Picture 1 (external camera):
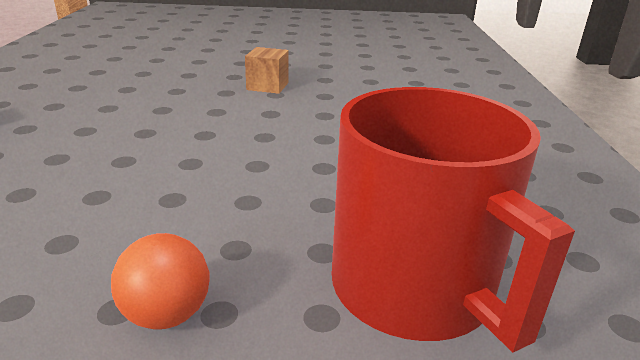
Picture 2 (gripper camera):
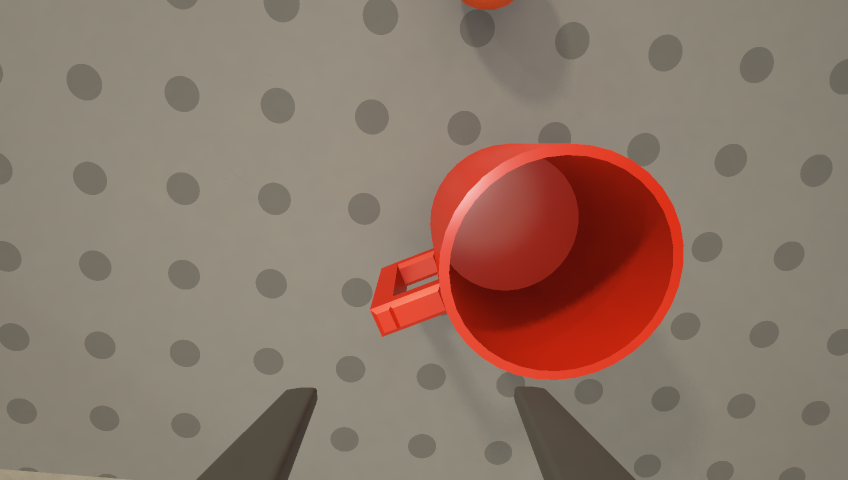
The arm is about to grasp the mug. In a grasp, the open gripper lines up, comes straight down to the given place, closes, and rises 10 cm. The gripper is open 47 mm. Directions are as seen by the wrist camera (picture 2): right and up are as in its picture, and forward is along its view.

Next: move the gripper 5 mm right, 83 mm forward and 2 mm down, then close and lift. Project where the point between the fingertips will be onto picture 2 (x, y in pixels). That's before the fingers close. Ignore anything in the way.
(430, 329)

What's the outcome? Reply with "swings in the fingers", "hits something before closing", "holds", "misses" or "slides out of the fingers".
hits something before closing

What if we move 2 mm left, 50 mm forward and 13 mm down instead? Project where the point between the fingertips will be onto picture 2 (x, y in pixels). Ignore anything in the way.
(413, 379)

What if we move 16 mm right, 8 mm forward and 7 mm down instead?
(477, 409)

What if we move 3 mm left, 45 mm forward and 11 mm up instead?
(408, 315)

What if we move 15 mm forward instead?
(417, 373)
